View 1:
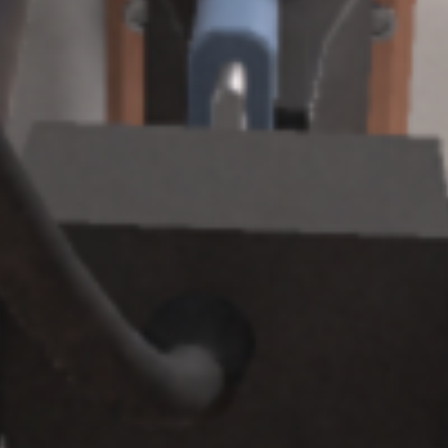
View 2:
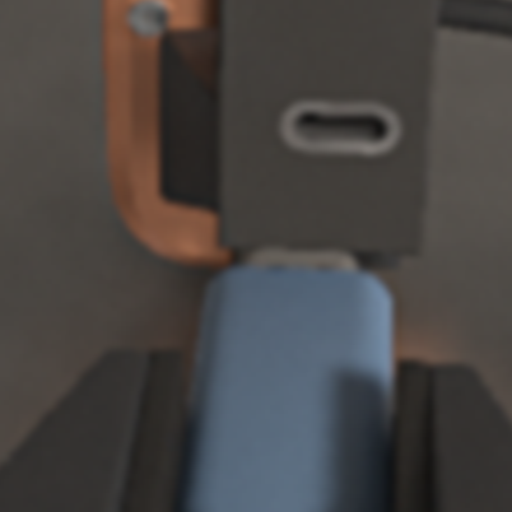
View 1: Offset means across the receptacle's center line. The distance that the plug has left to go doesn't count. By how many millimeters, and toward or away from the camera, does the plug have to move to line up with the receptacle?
3 mm toward the camera.
